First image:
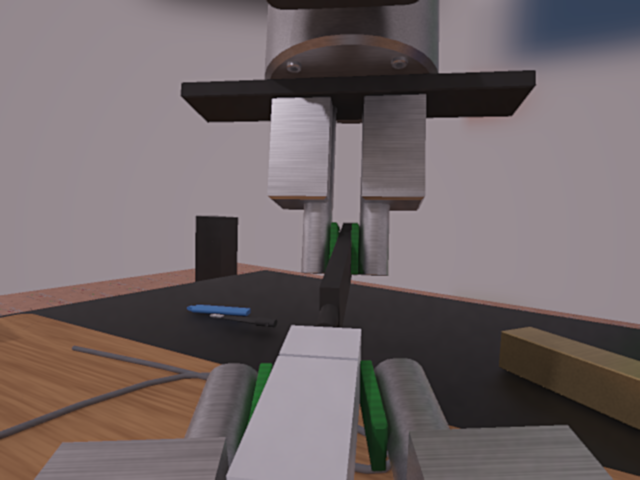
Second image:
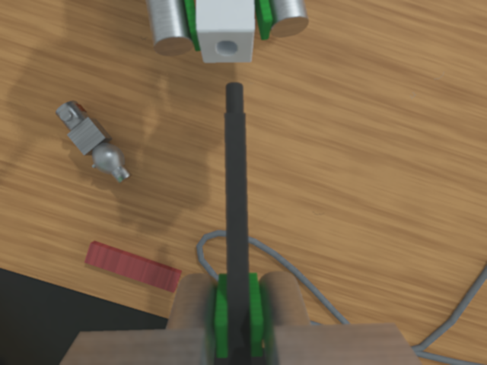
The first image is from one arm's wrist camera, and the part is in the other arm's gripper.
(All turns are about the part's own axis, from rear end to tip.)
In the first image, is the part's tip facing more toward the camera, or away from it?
toward
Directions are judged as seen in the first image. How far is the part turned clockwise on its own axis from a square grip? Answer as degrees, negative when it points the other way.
0
